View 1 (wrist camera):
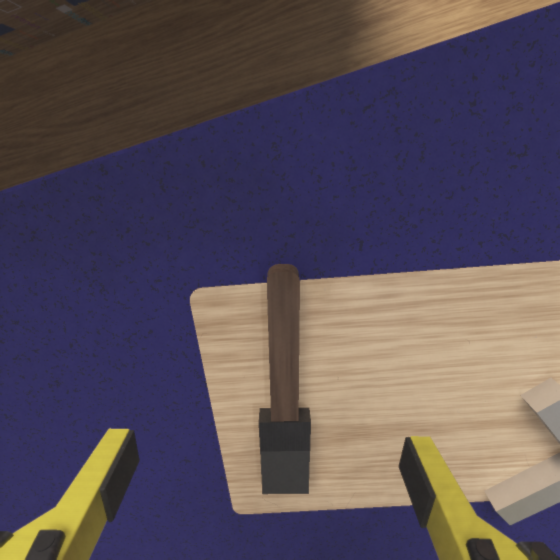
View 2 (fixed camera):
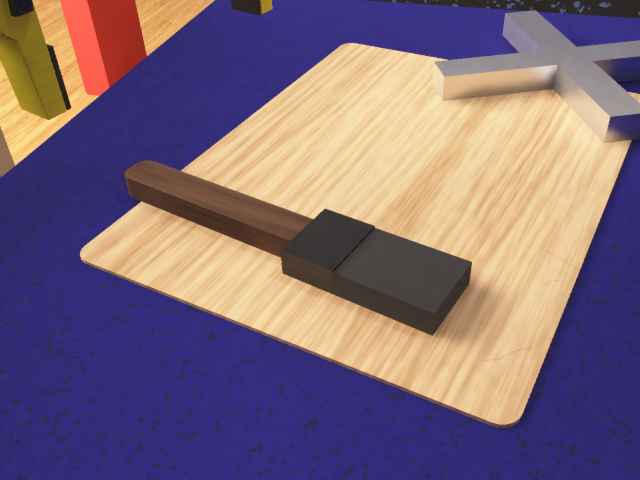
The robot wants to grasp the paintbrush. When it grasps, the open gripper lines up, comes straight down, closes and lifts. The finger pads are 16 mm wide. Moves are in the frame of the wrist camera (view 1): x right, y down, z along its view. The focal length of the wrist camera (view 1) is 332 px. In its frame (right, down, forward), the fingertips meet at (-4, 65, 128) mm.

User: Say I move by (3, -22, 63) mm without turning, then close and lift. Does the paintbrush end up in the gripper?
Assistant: No.
